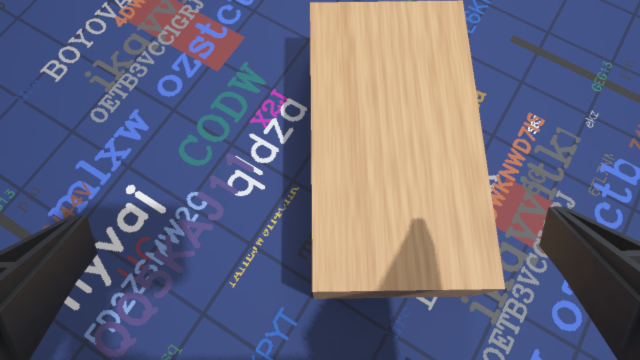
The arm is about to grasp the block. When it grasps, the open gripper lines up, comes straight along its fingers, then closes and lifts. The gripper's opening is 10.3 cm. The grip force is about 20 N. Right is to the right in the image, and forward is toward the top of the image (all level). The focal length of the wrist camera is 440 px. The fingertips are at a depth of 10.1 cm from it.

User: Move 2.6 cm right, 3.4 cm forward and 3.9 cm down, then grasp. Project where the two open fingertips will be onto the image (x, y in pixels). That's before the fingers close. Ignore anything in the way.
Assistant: (242, 158) and (547, 153)

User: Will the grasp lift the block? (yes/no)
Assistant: no
